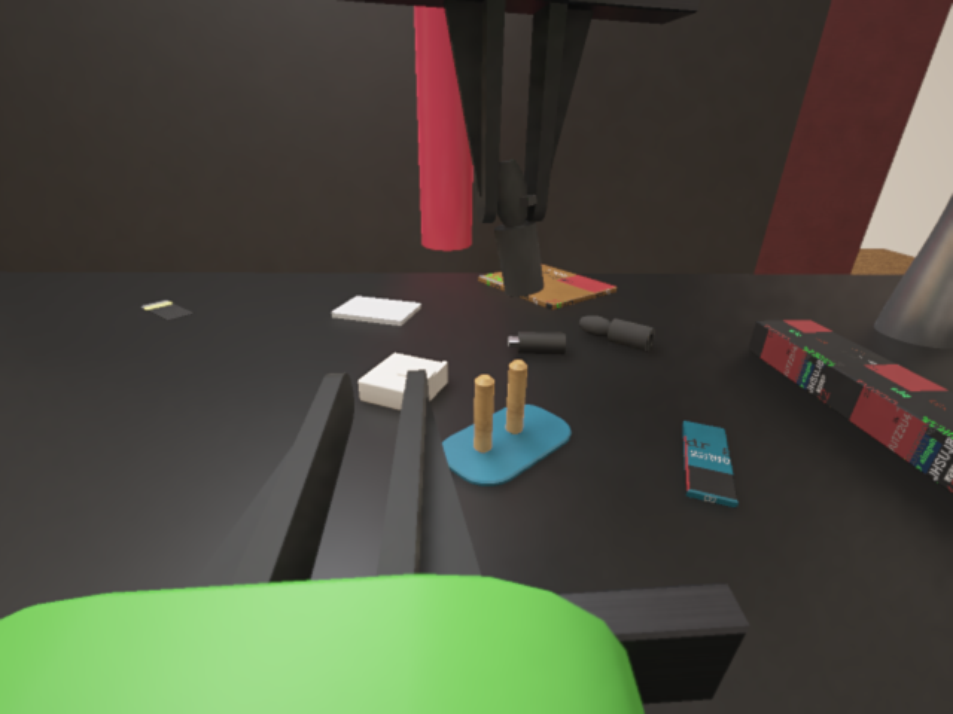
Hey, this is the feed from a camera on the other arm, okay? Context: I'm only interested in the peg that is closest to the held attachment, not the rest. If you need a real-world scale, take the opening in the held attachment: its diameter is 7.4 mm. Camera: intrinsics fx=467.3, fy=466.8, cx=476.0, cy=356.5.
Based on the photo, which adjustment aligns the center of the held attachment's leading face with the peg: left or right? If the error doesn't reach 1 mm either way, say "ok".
ok

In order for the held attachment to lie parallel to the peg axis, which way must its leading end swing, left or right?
left

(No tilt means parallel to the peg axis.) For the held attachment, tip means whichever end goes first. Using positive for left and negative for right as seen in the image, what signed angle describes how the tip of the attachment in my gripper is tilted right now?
-12°

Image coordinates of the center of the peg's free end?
(518, 362)

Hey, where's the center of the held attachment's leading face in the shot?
(524, 290)

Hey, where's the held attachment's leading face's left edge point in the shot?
(505, 293)

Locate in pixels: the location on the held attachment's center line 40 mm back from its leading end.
(506, 172)

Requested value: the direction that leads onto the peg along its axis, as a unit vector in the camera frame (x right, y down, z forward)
[-0.02, 0.90, 0.44]

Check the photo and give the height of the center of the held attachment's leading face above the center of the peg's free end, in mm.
28 mm

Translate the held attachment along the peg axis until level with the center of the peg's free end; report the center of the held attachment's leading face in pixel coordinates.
(520, 360)

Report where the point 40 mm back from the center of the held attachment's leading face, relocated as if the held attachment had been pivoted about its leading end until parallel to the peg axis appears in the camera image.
(532, 170)

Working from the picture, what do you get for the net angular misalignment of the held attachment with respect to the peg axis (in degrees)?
12°
